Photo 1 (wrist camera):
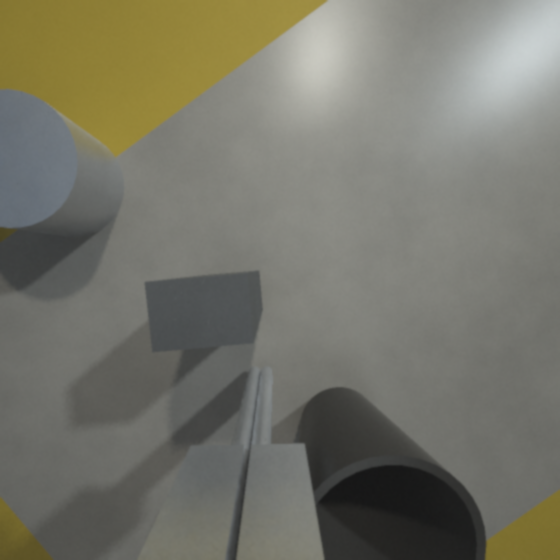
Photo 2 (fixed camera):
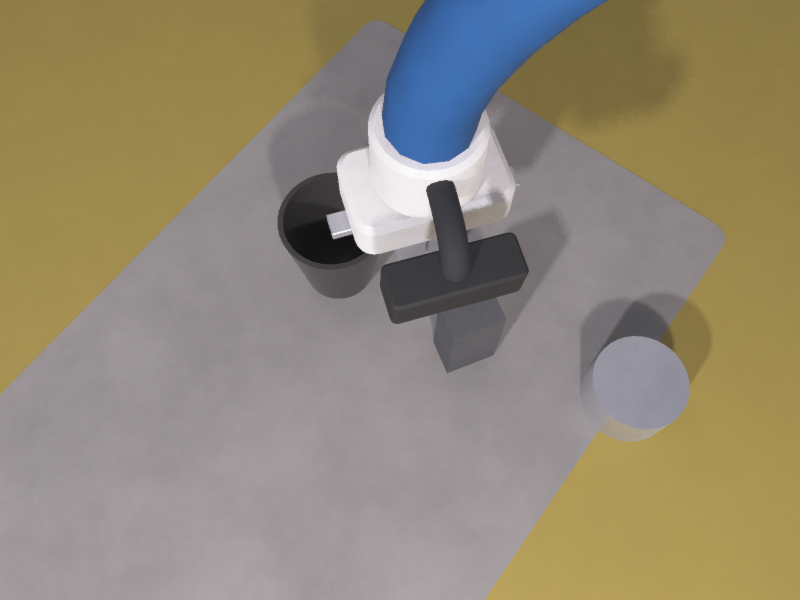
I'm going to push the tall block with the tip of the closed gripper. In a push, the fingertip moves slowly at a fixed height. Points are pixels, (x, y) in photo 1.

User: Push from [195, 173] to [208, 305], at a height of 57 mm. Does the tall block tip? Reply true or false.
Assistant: true
